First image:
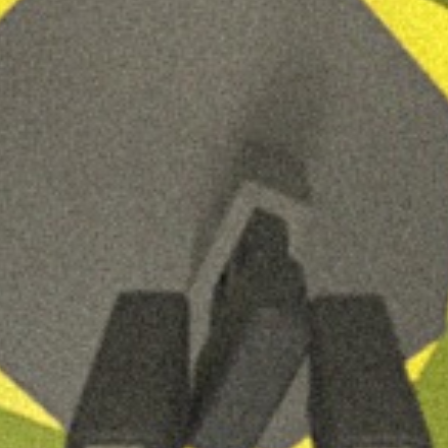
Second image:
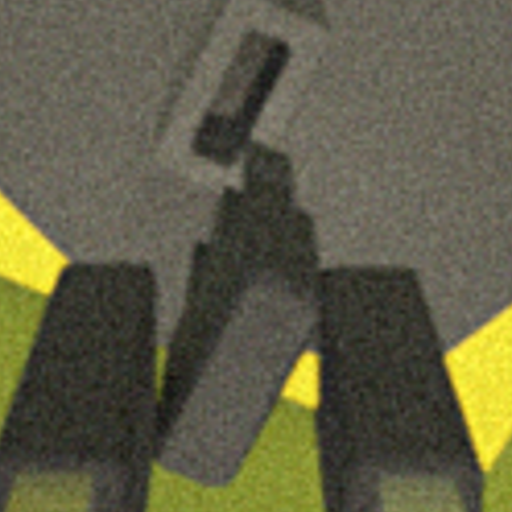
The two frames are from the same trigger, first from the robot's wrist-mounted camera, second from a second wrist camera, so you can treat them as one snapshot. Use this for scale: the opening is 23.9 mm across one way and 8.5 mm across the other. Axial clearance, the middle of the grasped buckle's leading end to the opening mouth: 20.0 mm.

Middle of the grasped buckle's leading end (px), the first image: [248, 254]
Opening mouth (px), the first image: [249, 256]
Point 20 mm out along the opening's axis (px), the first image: [249, 298]
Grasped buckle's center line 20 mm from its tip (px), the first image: [248, 303]
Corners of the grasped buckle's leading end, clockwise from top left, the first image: [254, 205], [286, 219], [242, 302], [211, 289]
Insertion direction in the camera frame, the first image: [0.01, -0.26, 0.97]
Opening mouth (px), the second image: [240, 99]
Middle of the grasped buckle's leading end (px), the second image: [240, 204]
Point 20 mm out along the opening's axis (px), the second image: [239, 142]
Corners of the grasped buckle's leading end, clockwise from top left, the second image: [248, 137], [291, 157], [232, 269], [191, 250]
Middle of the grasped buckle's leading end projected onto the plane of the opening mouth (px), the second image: [241, 154]
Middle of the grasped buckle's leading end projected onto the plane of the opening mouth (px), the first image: [248, 217]

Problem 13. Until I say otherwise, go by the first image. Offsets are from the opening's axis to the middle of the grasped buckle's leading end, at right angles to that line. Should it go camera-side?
No.

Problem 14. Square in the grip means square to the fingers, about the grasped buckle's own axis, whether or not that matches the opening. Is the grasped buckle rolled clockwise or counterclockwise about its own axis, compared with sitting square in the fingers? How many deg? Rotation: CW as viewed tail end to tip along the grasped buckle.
Clockwise, 25°

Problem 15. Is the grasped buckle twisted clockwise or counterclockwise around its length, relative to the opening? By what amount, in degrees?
0°

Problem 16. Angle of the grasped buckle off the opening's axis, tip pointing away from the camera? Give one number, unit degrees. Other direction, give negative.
0
